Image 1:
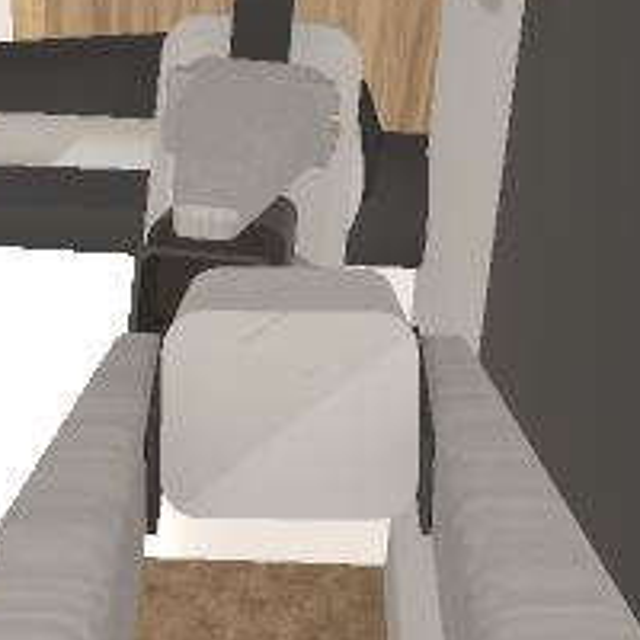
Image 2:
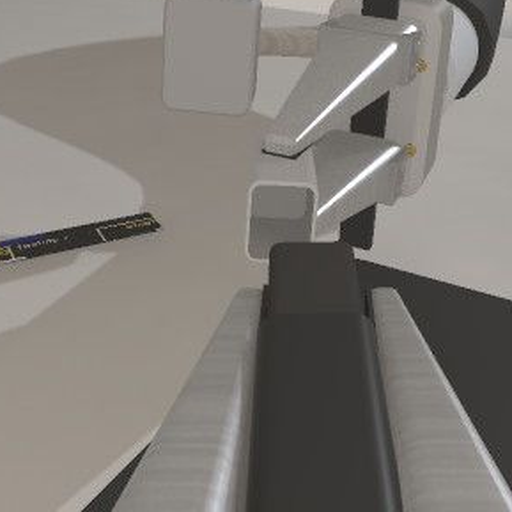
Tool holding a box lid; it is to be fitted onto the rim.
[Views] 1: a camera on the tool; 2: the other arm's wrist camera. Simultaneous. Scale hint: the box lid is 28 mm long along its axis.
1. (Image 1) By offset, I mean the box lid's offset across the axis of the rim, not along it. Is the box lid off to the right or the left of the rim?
It's off to the right.
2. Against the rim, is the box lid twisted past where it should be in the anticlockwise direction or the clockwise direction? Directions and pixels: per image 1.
anticlockwise
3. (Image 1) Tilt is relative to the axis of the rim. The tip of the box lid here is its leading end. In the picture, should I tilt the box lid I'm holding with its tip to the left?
No
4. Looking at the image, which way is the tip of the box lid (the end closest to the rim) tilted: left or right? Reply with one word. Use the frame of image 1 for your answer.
left
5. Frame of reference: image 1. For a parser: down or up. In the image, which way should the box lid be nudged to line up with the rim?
down
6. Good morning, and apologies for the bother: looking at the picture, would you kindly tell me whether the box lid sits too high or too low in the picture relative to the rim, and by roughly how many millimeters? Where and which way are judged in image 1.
Too high, by 4.9 mm
